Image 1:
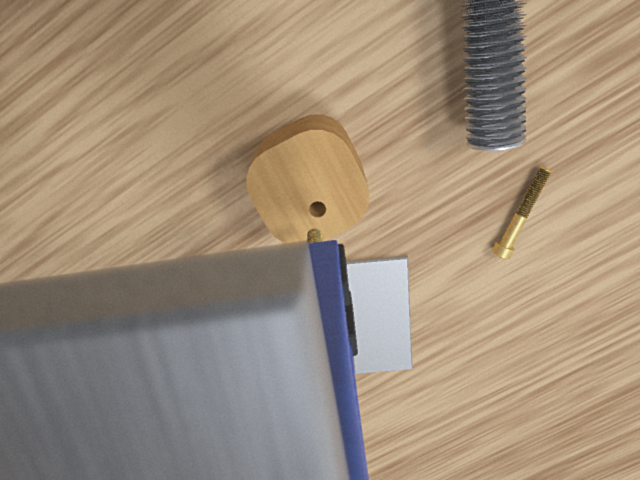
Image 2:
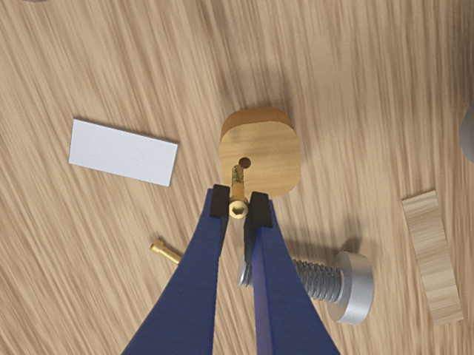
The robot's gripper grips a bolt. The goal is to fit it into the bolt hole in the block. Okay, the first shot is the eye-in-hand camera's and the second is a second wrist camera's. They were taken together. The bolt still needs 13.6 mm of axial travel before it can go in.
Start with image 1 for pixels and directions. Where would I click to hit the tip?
[314, 235]
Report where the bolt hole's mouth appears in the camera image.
[317, 209]
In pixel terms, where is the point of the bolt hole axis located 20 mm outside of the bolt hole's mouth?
[317, 231]
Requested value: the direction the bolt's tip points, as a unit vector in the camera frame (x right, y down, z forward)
[0.00, -0.39, 0.92]
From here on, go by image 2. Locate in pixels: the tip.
[237, 169]
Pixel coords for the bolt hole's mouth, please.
[244, 163]
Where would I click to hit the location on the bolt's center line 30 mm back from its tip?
[237, 200]
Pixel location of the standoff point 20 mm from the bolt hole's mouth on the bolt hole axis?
[245, 180]
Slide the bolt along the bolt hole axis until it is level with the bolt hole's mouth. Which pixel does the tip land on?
[237, 158]
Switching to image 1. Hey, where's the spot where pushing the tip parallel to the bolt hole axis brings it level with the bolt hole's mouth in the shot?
[314, 219]
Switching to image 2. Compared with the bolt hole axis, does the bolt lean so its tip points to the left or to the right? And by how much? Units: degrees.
0°
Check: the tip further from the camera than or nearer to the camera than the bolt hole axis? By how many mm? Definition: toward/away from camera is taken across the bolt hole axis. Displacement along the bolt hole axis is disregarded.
nearer, 2.3 mm
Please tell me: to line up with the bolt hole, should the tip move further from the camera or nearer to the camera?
further
